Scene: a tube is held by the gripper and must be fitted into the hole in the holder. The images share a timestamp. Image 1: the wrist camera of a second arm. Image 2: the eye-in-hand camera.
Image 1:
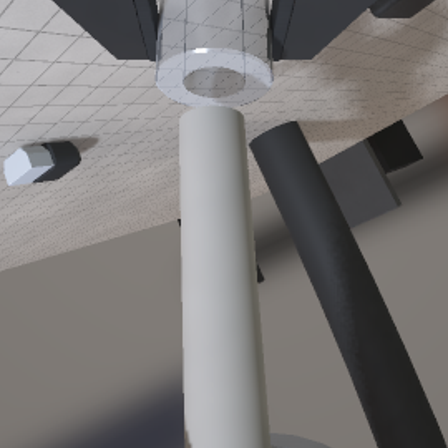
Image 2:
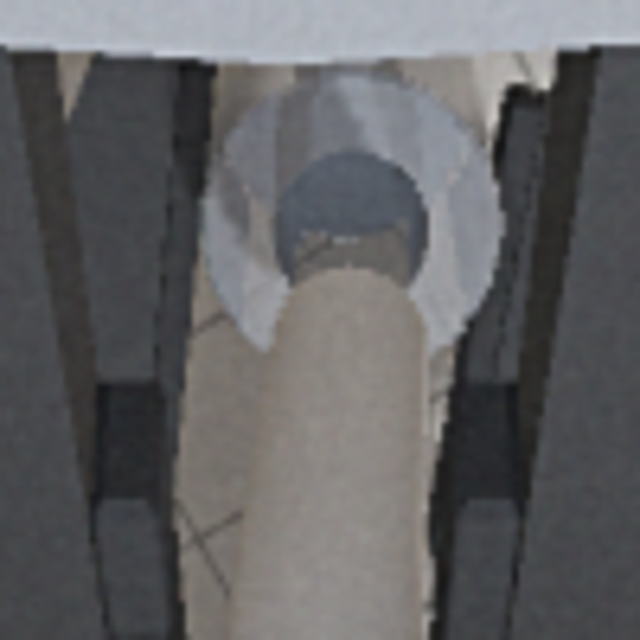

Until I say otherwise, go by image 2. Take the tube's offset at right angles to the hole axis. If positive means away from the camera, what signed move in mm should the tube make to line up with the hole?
-3.8 mm

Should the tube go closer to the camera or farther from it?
Closer

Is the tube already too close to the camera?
No

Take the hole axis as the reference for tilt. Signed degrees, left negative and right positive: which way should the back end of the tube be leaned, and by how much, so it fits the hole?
+3°

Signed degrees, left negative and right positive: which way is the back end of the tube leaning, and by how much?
-3°
